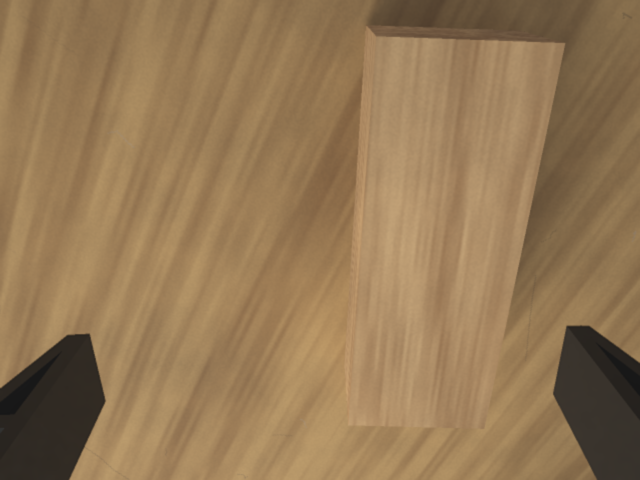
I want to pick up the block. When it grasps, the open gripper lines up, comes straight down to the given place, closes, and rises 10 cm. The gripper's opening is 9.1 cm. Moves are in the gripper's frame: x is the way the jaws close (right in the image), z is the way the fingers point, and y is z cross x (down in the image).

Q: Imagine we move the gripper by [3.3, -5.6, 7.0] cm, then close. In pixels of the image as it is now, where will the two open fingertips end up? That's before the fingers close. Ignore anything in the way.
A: [273, 33] and [614, 25]

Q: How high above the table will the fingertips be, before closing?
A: 1.4 cm

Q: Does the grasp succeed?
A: Yes

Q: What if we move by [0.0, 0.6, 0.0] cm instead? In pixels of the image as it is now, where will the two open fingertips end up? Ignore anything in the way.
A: [104, 393] and [554, 386]

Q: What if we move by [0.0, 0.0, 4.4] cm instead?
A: [157, 264] and [495, 258]
